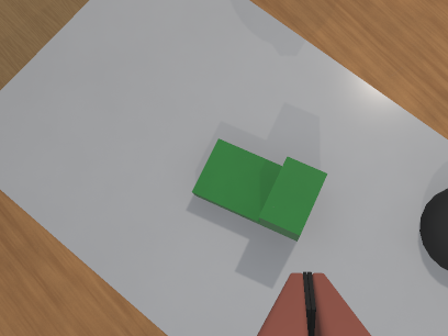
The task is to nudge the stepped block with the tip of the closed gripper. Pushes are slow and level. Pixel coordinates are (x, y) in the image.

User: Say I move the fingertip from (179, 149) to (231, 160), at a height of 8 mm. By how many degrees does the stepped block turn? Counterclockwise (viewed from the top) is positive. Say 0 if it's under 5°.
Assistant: -6
